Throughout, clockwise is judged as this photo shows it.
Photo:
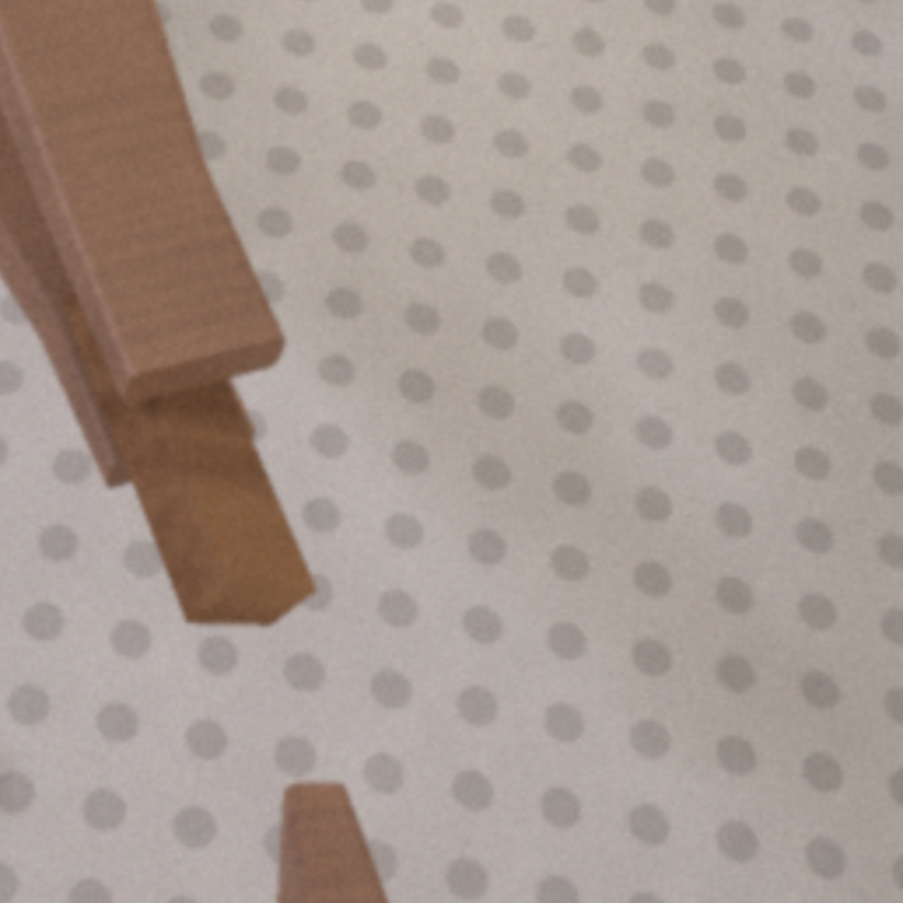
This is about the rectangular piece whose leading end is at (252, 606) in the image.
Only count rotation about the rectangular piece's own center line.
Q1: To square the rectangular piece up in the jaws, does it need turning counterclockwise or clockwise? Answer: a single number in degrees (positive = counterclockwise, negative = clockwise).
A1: 31.8

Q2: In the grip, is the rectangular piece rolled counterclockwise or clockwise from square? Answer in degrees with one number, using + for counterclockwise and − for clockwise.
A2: -31.8
